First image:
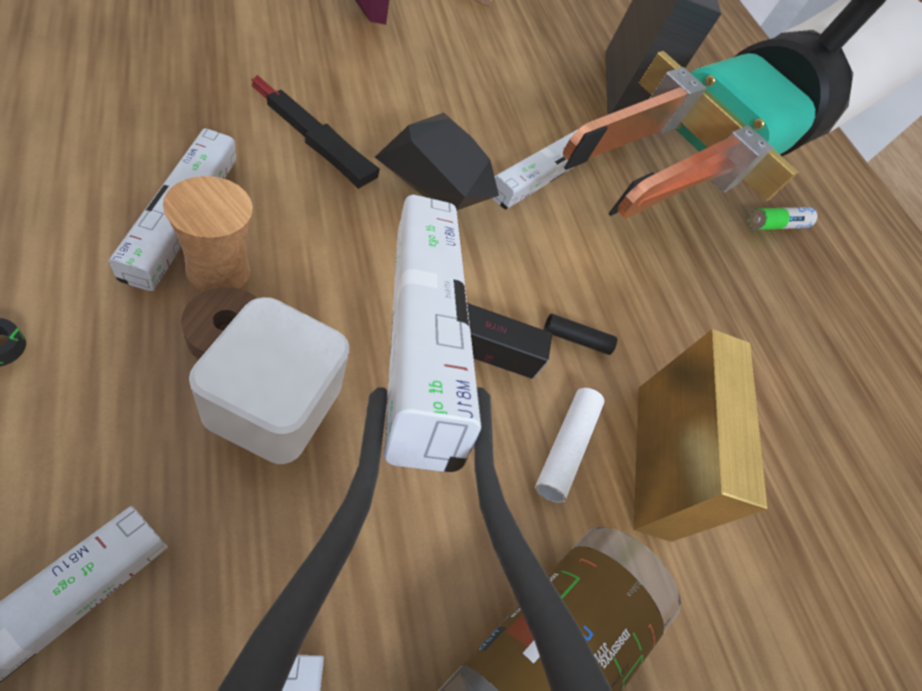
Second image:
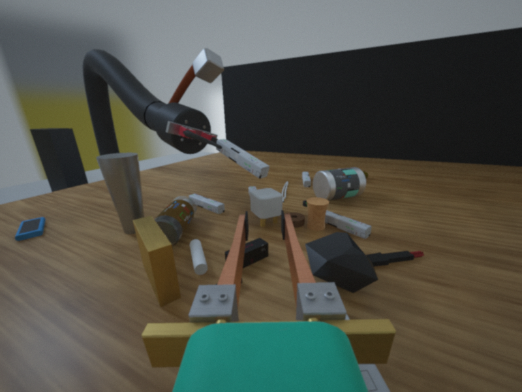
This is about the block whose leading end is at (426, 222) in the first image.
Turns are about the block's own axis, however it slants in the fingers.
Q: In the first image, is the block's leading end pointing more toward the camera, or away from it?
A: Away
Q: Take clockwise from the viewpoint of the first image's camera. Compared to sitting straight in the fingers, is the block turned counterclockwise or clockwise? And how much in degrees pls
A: Clockwise, 16 deg
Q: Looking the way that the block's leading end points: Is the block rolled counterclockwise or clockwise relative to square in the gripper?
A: Clockwise
